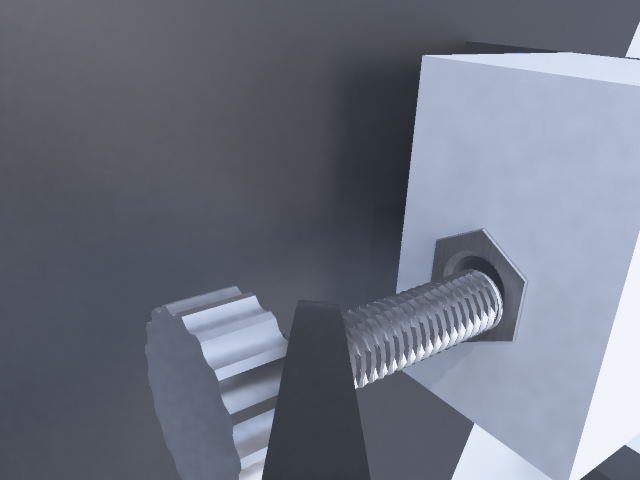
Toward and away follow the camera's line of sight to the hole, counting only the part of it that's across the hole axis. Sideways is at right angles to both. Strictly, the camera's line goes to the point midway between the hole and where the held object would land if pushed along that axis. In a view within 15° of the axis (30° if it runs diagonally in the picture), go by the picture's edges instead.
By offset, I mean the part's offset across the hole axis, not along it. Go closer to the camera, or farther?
Farther.

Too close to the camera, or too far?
Too close.

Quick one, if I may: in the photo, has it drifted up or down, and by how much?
Down, 3.7 mm

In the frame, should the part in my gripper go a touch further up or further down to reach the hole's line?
up

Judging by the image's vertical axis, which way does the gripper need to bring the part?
Up
